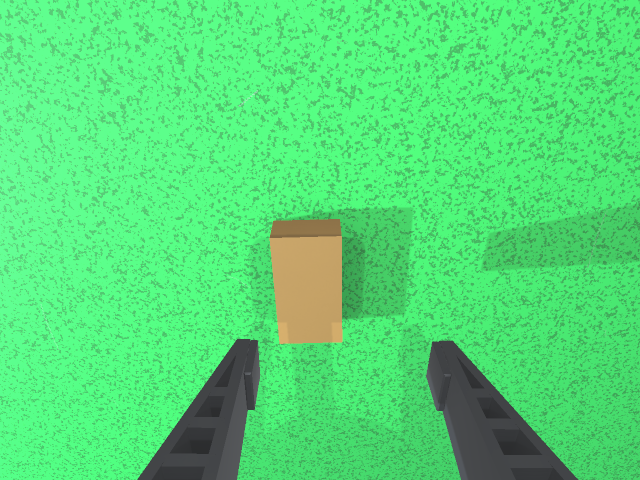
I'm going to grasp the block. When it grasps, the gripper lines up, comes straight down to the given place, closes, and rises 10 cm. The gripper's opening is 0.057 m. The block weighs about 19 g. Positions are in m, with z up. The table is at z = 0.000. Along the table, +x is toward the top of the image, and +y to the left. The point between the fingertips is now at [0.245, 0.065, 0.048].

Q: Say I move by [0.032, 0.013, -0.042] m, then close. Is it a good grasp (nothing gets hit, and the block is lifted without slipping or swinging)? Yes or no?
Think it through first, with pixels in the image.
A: Open fingertips: [234, 217] and [381, 218]
Their height above the table: 0.006 m
Way in: clear.
The fingers overlap it by 0.009 m from their tips.
Width at the pads: 0.026 m
Once gripped, the pads press on it head-on.
Weight: about 19 g
Center of mass: [308, 283], 0.025 m horizontally from the middle of where it's gripped
The pads can hold that.
Answer: Yes

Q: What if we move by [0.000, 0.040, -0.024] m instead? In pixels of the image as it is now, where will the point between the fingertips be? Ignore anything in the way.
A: [237, 314]

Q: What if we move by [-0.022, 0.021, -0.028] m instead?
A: [288, 350]

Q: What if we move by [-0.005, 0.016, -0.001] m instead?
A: [296, 366]
